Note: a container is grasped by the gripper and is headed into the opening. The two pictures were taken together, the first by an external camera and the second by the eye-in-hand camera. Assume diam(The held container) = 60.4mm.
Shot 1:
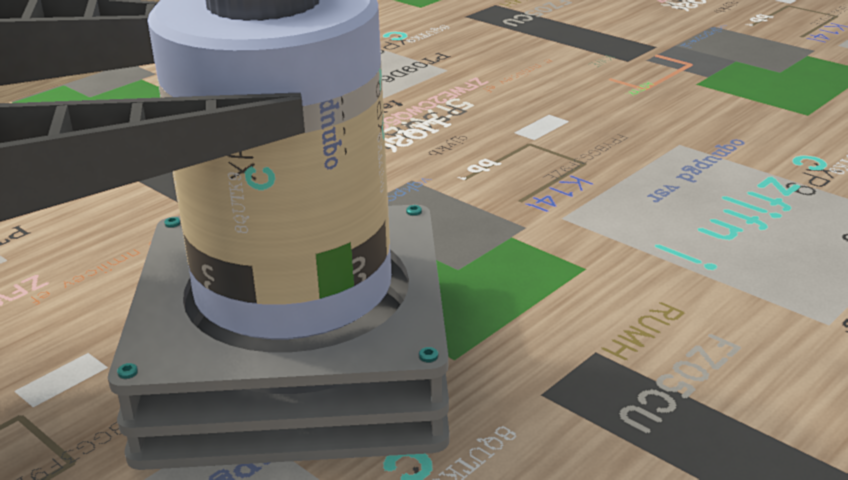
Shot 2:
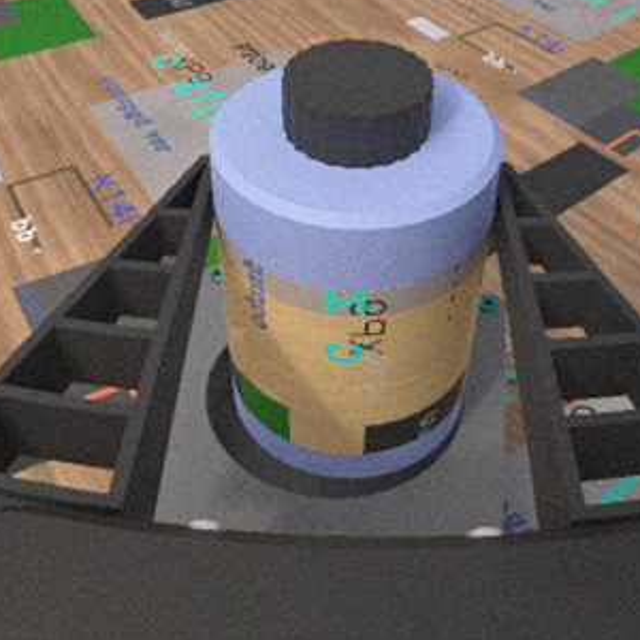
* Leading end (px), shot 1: [293, 284]
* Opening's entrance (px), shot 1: [296, 284]
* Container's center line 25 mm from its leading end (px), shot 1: [286, 214]
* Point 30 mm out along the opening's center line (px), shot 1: [288, 200]
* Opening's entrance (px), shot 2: [334, 392]
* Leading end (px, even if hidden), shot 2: [348, 390]
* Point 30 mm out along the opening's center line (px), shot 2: [335, 322]
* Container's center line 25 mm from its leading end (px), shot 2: [350, 332]
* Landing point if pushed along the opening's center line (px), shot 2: [348, 395]
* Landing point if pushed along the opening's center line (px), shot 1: [294, 291]
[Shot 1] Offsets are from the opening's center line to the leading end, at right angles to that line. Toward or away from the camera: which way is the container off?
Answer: Toward the camera
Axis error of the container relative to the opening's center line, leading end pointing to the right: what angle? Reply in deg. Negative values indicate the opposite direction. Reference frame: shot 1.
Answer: 0
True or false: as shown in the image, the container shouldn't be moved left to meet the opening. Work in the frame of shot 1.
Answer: True
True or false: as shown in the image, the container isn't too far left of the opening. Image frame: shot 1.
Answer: False
